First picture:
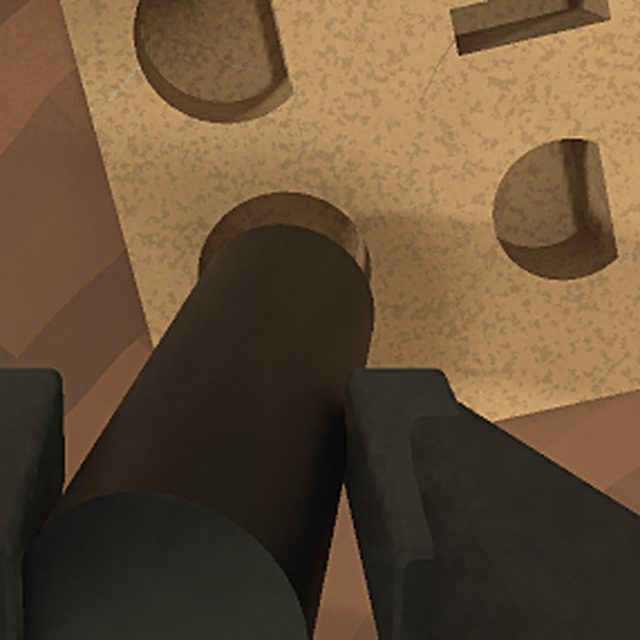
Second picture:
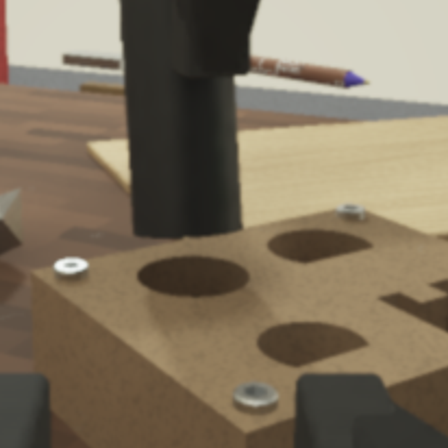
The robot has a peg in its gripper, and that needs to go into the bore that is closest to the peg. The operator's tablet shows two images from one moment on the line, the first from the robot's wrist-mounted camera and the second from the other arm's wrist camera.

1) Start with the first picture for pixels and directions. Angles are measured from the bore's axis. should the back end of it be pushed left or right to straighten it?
right
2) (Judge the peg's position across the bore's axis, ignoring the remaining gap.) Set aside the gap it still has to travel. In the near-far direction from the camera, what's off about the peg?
It's too far from the camera.
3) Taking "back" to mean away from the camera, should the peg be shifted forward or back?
forward
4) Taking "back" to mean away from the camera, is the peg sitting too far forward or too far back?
too far back
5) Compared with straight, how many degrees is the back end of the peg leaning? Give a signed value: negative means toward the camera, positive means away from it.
-3°
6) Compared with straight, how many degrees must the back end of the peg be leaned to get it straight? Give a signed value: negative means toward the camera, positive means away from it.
+3°
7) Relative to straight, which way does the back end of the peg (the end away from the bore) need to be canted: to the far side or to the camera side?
Far side
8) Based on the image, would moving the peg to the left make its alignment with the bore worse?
Yes
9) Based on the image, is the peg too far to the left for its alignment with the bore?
Yes
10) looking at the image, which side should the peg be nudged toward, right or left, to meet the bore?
right
